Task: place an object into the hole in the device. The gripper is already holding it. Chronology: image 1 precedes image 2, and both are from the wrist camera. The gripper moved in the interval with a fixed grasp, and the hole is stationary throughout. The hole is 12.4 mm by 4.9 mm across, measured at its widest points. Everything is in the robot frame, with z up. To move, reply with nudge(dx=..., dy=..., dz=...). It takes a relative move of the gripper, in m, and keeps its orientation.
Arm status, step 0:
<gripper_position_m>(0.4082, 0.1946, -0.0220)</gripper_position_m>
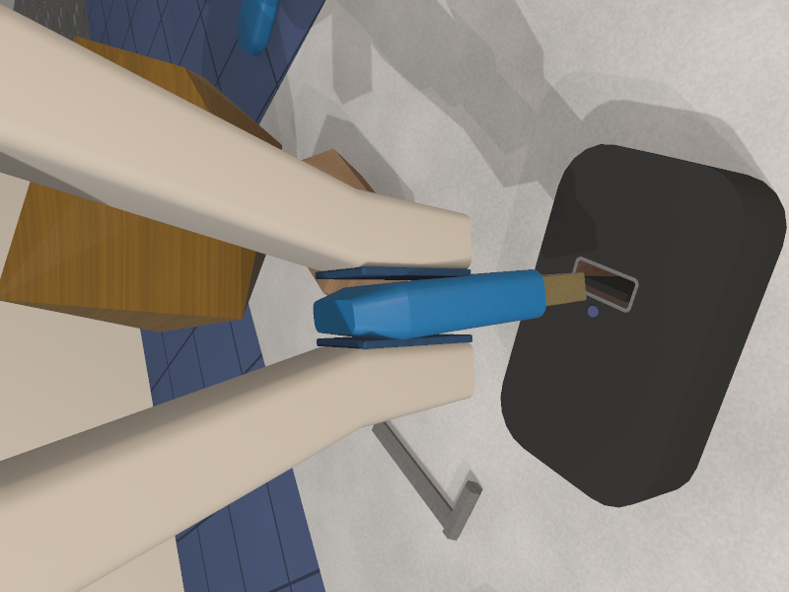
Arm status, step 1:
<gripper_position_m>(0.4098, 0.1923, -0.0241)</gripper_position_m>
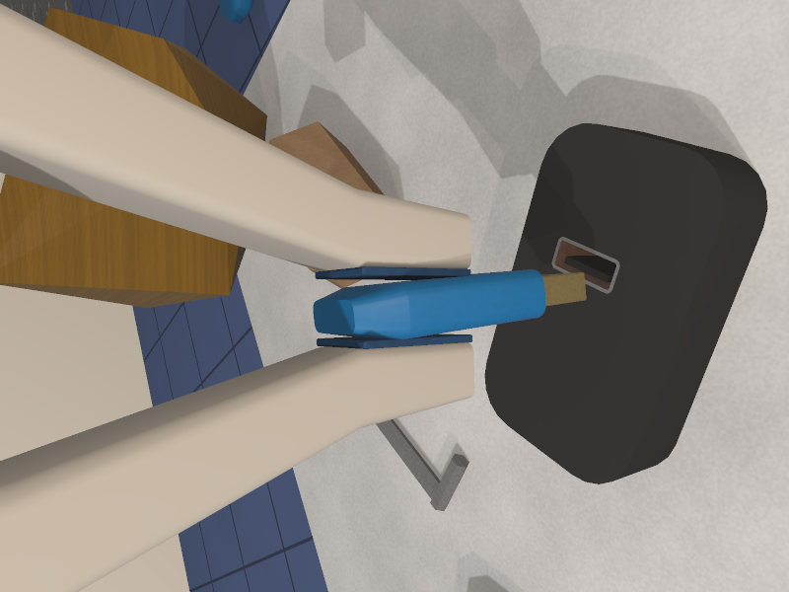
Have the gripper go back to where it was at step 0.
nudge(dx=-0.0016, dy=0.0023, dz=0.0021)
